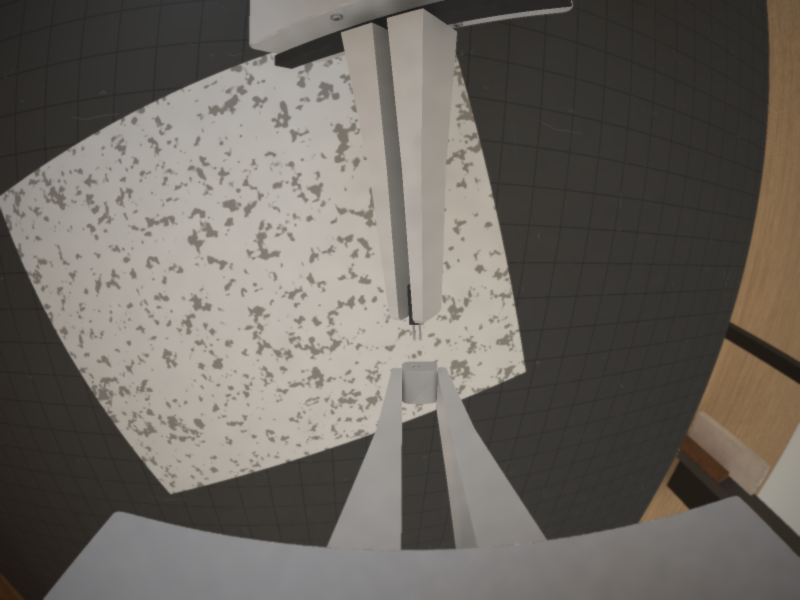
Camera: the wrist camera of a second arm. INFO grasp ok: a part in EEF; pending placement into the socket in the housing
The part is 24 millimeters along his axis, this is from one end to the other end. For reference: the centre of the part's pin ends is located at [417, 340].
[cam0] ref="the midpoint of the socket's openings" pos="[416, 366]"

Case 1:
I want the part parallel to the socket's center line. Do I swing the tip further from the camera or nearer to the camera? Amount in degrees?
Can't tell exactly from this view: probably between 21° nearer and 11° further. A closer look or another angle would help.

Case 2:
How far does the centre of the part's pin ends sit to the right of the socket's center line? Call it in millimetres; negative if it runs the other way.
0.5

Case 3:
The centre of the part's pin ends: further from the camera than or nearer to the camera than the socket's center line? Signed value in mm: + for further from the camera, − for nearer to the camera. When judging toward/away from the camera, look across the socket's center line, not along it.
1.4

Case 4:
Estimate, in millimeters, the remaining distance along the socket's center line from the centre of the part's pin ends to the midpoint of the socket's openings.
11.6 mm

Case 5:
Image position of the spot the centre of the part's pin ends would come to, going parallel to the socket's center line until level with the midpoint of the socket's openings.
[417, 364]

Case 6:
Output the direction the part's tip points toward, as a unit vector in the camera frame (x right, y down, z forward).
[0.06, 0.97, 0.25]

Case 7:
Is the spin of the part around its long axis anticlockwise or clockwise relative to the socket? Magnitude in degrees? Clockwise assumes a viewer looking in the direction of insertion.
Unclear from this view: somewhere between 35° clockwise and 21° anticlockwise. I'd look again from closer, or from another side.

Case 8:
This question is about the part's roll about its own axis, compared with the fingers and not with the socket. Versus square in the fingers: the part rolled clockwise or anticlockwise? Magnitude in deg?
Unclear from this view: probably between 6° clockwise and 50° anticlockwise. I'd look again from closer, or from another side.

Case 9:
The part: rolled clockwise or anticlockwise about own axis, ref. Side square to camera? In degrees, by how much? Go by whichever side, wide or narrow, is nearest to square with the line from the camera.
Can't tell exactly from this view: probably between 28° clockwise and 28° anticlockwise. I'd look again from closer, or from another side.

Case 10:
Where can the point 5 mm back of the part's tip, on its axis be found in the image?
[416, 329]

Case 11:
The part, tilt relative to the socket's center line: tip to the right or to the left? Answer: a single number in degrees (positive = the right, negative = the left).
3

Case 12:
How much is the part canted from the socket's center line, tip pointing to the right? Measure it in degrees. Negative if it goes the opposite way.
3
